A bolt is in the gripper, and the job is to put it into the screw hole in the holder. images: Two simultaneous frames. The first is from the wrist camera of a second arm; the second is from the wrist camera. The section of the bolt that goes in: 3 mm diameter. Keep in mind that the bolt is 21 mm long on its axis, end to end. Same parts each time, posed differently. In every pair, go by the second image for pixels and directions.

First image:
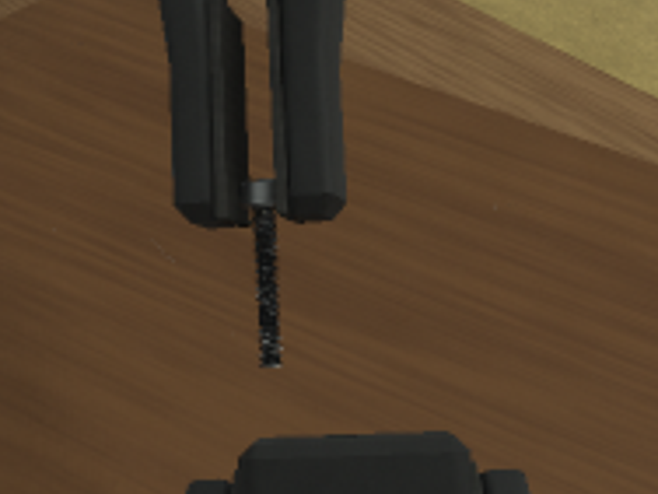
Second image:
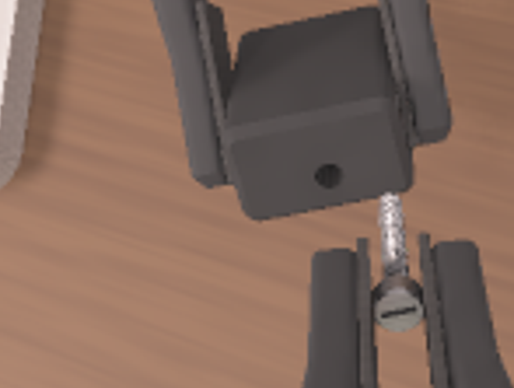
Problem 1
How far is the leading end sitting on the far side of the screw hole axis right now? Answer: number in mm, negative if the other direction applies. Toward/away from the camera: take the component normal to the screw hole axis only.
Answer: -1.2
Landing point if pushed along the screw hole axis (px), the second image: (387, 167)

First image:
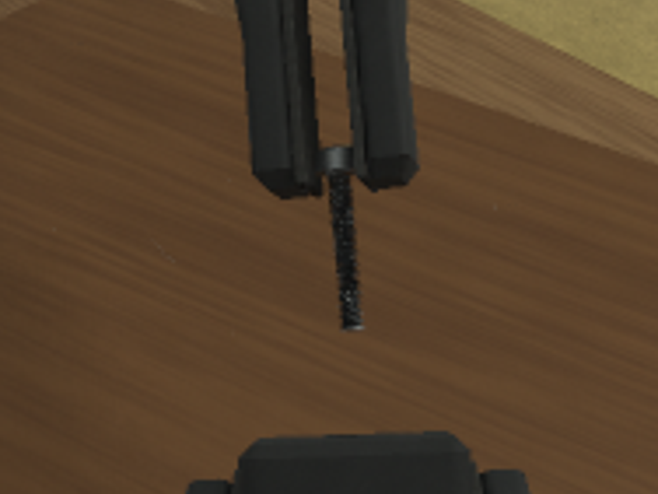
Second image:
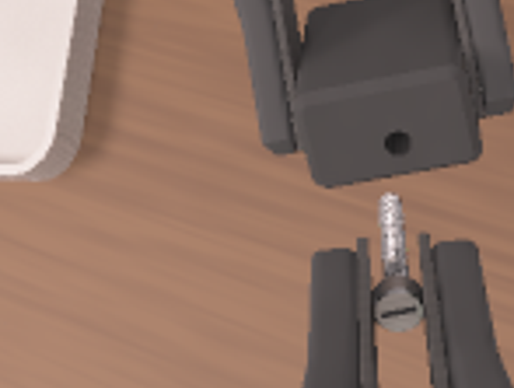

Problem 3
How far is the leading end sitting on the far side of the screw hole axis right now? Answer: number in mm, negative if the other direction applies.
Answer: 1.5
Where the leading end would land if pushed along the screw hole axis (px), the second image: (389, 153)

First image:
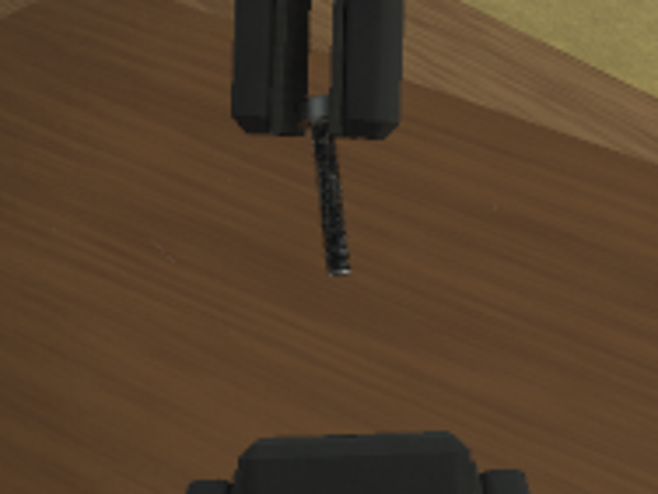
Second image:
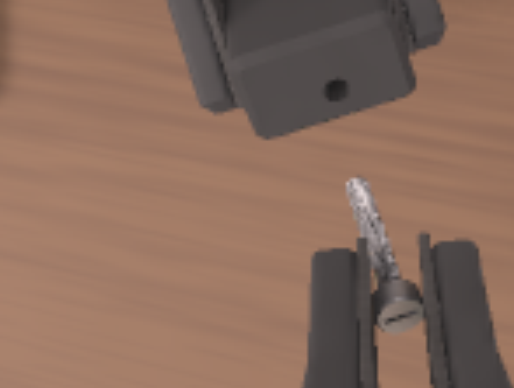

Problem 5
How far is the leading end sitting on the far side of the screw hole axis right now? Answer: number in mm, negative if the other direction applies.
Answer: 1.3
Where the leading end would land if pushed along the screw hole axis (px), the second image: (337, 98)

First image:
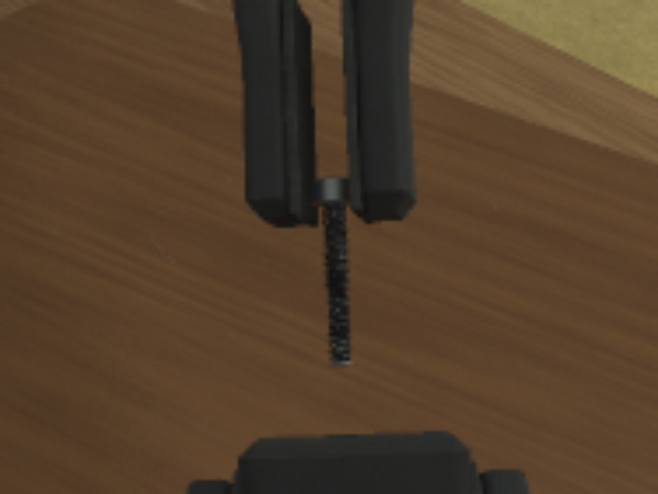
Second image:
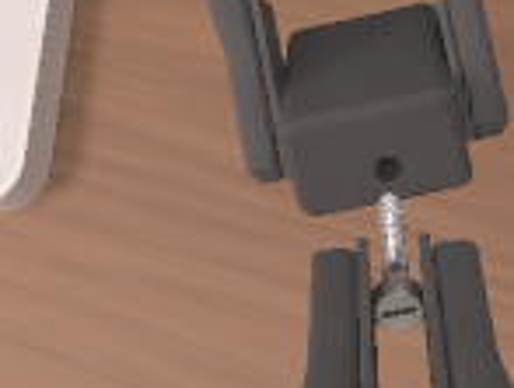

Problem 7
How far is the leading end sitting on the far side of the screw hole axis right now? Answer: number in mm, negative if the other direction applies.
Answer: 0.0
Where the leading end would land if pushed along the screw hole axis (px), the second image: (387, 169)

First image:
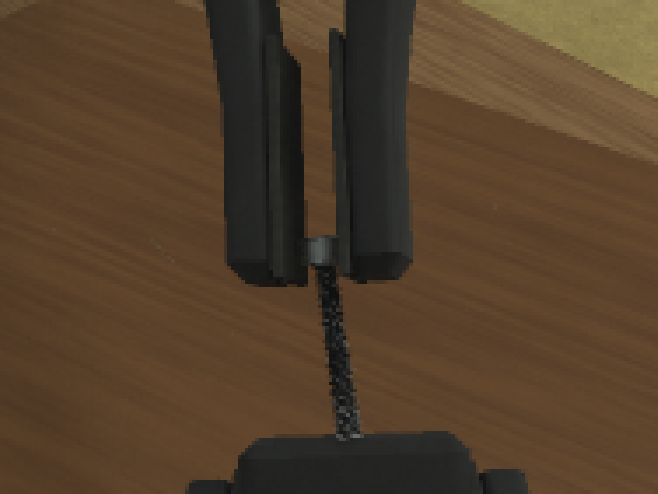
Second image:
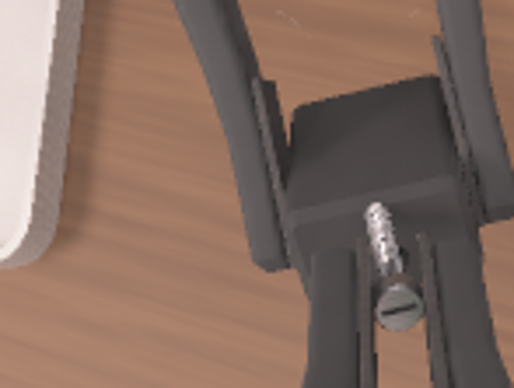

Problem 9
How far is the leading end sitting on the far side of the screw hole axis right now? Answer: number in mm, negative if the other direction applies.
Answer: -7.3
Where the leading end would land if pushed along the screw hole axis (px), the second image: (376, 211)

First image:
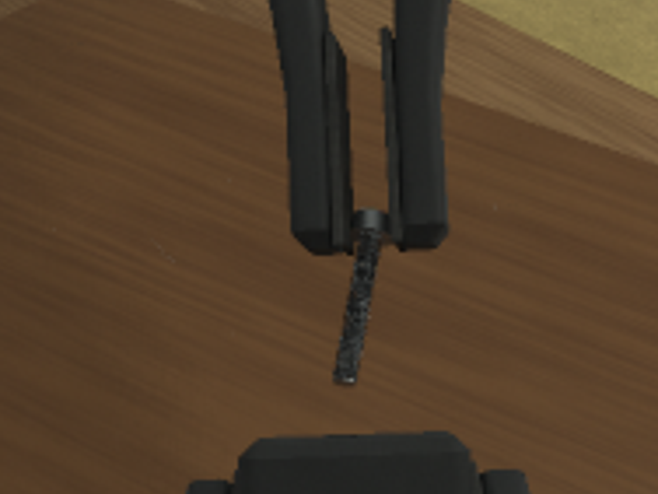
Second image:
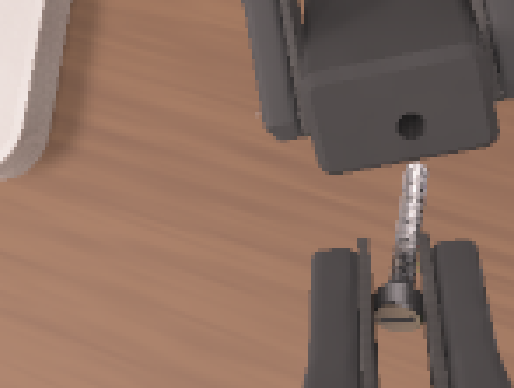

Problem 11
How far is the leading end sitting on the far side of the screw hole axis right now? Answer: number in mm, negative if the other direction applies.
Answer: 2.8
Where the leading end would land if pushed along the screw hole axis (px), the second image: (413, 146)
